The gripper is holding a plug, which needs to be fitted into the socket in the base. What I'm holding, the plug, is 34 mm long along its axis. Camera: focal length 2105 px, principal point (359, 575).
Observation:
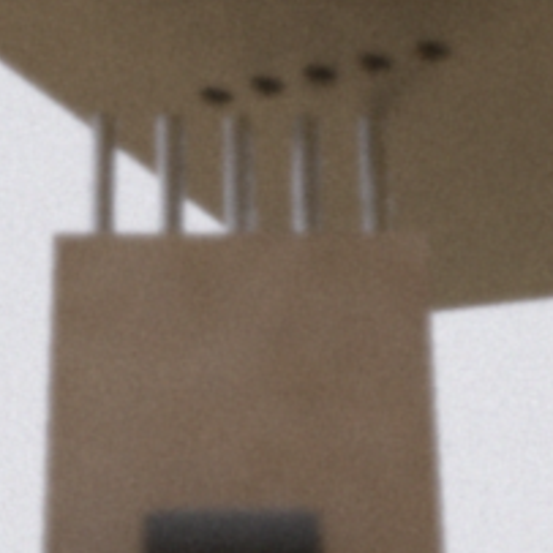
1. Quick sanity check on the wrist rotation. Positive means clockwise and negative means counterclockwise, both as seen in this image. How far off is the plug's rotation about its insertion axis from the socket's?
38°

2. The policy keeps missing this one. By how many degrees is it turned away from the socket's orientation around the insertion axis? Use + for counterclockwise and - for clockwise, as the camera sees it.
-38°

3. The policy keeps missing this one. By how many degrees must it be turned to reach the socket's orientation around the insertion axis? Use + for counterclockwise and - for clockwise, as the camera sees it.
38°

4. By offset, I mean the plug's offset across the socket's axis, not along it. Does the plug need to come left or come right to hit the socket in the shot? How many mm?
Right, 4 mm

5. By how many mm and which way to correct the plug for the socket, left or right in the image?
4 mm right

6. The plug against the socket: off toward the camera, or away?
away

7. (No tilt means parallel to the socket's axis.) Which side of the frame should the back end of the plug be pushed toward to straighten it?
Left

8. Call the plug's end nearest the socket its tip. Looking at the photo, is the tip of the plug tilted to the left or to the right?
To the left.

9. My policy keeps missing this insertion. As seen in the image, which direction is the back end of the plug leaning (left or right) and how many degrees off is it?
Right, 11 degrees

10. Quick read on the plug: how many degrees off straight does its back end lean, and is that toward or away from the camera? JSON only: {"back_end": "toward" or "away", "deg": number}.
{"back_end": "toward", "deg": 12}

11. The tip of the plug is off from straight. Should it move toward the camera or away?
toward

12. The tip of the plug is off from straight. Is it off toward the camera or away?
away
